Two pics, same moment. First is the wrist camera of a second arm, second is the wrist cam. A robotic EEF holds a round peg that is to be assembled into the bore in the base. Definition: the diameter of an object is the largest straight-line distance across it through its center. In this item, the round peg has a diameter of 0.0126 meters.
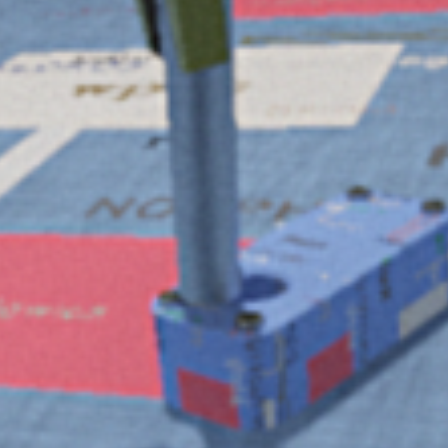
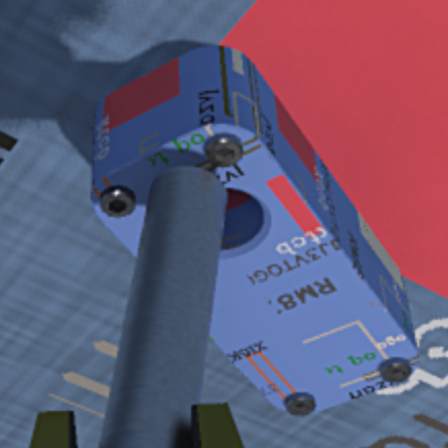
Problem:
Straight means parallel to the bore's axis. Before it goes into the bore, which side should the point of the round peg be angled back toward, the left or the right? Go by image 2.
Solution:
It should be angled back toward the left.
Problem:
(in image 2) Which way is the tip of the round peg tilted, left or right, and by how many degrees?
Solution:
Right, 8.3 degrees
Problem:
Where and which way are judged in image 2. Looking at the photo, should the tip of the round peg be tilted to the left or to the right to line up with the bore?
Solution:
To the left.
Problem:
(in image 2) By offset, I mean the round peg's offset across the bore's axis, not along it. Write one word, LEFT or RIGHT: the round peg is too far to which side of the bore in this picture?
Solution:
LEFT
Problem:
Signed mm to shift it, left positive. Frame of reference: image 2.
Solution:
-5.0 mm
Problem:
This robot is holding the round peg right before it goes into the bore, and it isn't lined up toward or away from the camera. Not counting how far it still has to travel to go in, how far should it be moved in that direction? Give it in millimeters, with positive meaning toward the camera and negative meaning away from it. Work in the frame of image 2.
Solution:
-10.9 mm
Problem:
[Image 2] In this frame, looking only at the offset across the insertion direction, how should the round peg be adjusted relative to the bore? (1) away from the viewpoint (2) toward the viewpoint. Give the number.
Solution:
1
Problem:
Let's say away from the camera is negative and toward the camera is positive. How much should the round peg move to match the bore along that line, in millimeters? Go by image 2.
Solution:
-10.9 mm
